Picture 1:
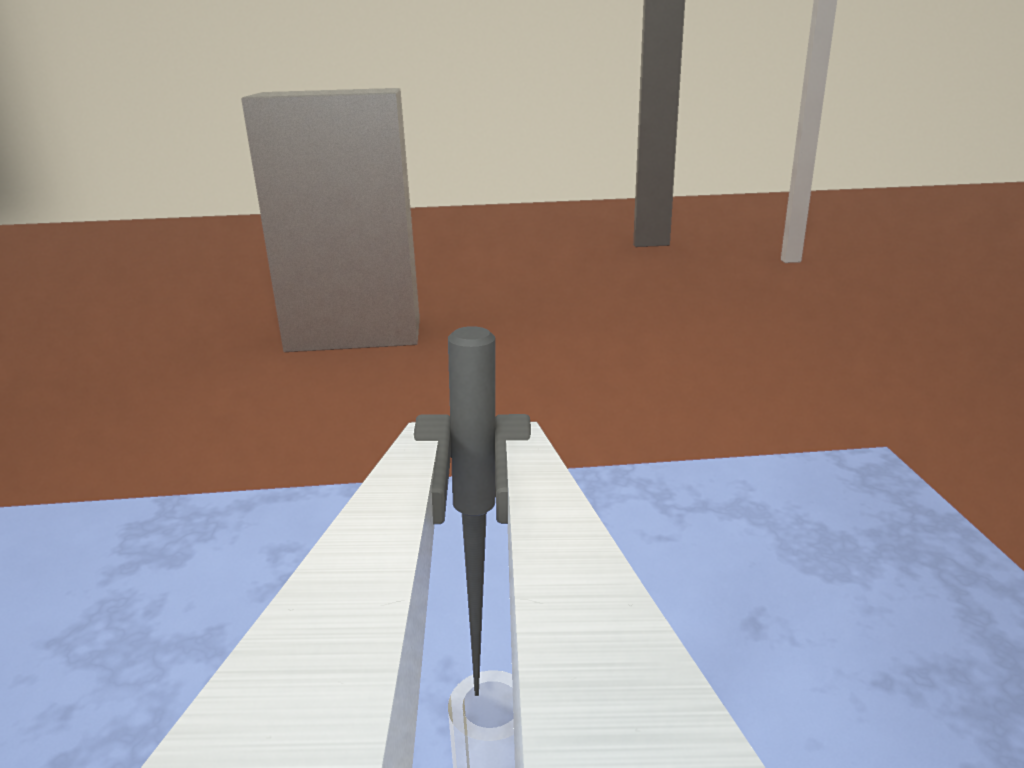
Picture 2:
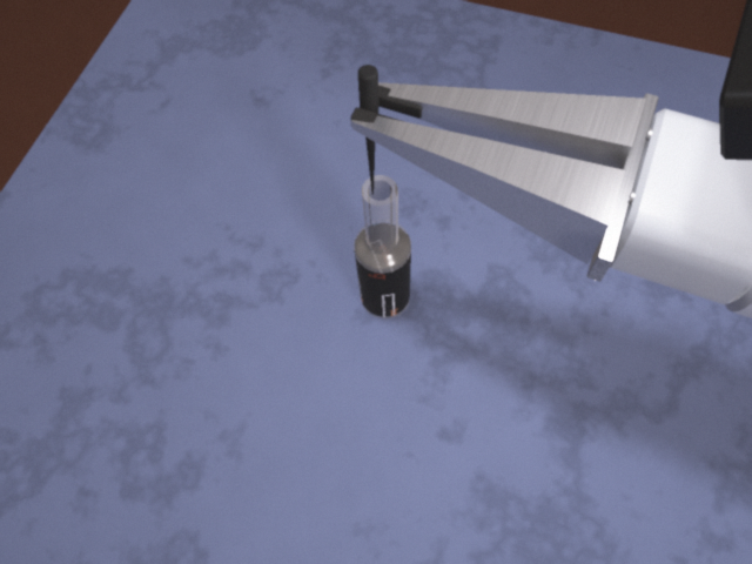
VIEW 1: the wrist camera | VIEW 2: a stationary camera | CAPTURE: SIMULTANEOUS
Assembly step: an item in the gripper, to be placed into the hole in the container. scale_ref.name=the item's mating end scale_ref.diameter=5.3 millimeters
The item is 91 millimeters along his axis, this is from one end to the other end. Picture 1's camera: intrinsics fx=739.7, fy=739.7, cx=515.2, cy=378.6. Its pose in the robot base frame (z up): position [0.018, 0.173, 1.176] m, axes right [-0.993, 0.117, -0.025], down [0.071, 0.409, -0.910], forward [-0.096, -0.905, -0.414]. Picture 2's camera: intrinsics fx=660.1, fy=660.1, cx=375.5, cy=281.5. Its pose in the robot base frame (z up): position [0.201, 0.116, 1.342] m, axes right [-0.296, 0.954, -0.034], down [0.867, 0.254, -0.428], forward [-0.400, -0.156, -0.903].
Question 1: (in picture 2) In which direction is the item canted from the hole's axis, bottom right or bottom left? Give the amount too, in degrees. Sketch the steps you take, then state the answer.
Bottom at (372, 193)
50 mm back along its center line: (370, 133)
If it were straight, that would be at (368, 136)
The difference has a component of 1.7 px right
At about 2.09 px/mm, that's 1.7 / 2.09 = 0.8 mm
Its back end leans asin(0.8 / 50) = 1° that way, so its bottom points left
So: Left, 1 deg
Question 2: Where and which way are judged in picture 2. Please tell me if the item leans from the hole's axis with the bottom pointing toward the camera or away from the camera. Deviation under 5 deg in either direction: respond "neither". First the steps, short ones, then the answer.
If it were straight, the item would be seen about 33° from end-on
It's seen about 35° from end-on
Its back end leans 35 - 33 = 2° away from the camera, so its bottom points toward the camera
So: neither
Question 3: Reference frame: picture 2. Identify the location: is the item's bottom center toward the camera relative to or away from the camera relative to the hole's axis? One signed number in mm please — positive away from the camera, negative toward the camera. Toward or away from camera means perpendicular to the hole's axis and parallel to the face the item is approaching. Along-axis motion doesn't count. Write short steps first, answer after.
Picture 2: bottom at (372, 193), hole at (379, 190)
Picture 1: bottom at (476, 694), hole at (491, 703)
Let g be the gap along the axis, d the offset away from picture 2's camera, and s the offset to the right in picture 2
s ≈ -3.9 mm
In picture 2 it looks -1.5 mm out along the axis: 0.55 g + 0.84 d + 0.01 s = -1.5
In picture 1 it looks -3.2 mm across the axis (right is positive): 0.92 d + 0.39 s = -3.2
Solving: g = 0.1 mm, d = -1.8 mm
So: -1.8
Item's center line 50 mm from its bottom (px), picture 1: (474, 516)
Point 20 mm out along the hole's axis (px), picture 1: (487, 637)
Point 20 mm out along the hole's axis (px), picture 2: (378, 169)
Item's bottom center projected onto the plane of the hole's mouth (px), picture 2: (372, 193)
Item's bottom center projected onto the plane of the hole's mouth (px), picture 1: (476, 694)
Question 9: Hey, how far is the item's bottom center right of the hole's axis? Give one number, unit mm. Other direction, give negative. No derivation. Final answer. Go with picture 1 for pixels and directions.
-3.2
